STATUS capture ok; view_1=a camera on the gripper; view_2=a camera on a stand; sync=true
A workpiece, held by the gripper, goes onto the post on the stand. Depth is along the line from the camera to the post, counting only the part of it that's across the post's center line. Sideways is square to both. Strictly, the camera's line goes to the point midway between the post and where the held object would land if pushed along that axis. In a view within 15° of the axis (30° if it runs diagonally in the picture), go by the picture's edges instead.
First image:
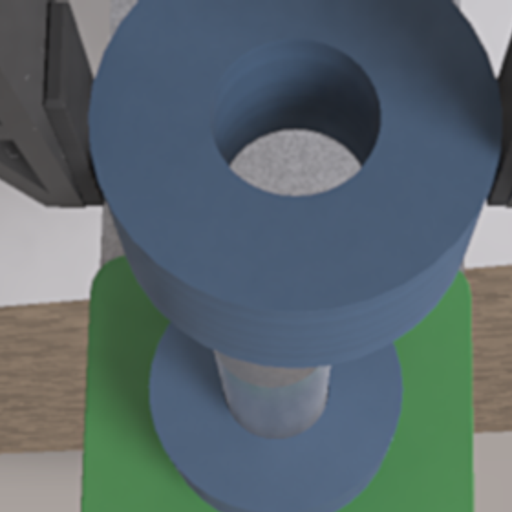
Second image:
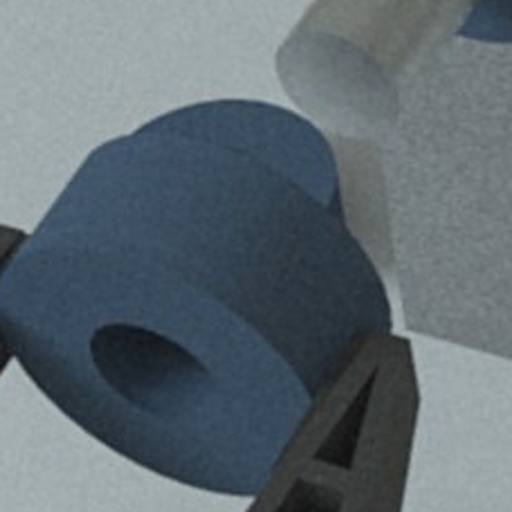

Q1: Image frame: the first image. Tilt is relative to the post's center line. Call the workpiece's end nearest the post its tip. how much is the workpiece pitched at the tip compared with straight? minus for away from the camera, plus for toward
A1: +3°
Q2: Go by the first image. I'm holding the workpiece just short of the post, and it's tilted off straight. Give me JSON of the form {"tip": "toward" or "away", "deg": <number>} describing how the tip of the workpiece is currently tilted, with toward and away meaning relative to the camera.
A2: {"tip": "toward", "deg": 3}
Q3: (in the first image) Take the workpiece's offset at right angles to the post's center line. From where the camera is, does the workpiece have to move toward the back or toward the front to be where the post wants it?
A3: front
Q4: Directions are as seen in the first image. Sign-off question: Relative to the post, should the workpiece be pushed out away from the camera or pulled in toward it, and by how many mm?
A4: In toward the camera, 8.4 mm
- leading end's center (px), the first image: [295, 198]
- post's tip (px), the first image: [271, 327]
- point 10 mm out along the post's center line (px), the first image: [270, 304]
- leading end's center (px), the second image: [232, 260]
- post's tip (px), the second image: [337, 85]
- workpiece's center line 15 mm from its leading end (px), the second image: [172, 353]
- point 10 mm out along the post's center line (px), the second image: [300, 139]
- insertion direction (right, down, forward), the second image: [0.40, -0.66, 0.64]
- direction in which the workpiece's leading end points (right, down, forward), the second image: [0.39, -0.69, 0.61]
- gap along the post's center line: 23.8 mm
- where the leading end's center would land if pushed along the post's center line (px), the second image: [322, 129]
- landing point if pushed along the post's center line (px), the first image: [295, 268]
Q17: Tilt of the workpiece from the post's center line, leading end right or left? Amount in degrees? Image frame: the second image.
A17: left, 1 degree
